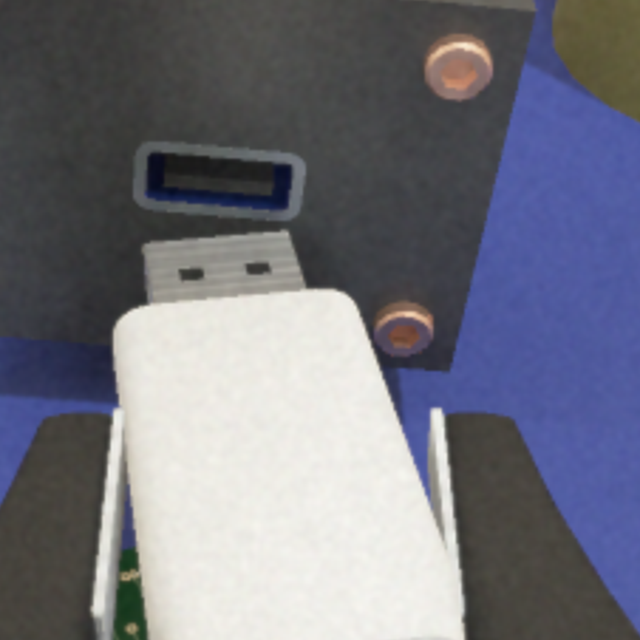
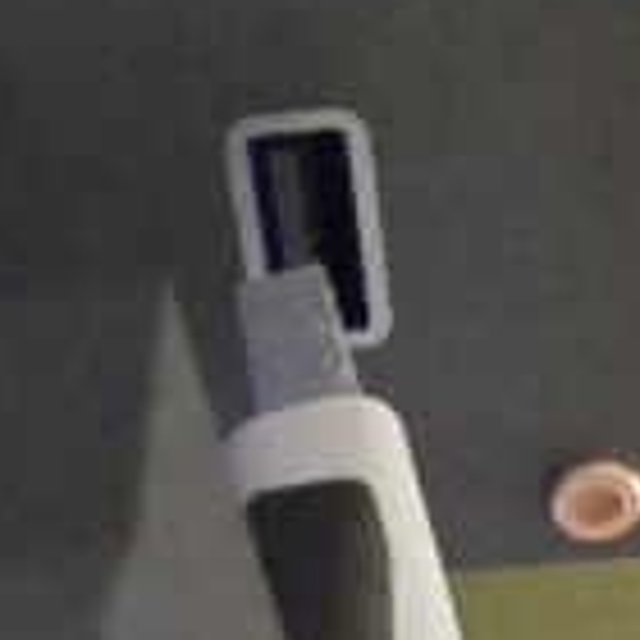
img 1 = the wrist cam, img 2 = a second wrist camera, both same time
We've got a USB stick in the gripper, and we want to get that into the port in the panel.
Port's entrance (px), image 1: (218, 181)
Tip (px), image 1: (216, 259)
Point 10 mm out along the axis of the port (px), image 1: (215, 252)
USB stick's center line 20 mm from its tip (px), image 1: (250, 399)
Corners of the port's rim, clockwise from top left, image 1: (147, 150), (294, 163), (287, 211), (144, 199)
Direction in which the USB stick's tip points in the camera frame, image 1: [-0.15, -0.54, 0.83]
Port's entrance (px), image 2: (310, 235)
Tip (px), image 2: (302, 357)
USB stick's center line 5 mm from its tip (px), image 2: (317, 428)
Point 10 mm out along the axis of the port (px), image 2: (308, 348)
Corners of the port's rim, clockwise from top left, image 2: (244, 135), (346, 125), (372, 329), (276, 338)
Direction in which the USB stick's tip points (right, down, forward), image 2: [-0.17, -0.74, 0.65]
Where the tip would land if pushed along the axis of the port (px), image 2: (304, 238)
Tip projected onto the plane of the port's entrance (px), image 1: (220, 184)
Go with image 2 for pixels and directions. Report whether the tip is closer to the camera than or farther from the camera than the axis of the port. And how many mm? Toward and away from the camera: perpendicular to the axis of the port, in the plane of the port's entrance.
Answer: 0.2 mm farther
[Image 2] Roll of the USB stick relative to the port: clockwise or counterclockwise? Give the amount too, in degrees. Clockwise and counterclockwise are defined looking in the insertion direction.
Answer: 6° counterclockwise
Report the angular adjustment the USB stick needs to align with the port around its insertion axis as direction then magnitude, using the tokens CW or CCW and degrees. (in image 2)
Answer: CW 6
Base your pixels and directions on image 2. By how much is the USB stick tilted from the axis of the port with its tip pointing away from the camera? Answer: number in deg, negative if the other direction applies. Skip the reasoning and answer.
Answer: -7
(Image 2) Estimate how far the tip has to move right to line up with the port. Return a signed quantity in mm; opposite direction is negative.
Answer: 0.3
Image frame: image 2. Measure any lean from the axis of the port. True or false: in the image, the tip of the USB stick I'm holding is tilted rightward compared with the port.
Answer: False
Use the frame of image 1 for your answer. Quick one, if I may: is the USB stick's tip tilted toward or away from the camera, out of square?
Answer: Away
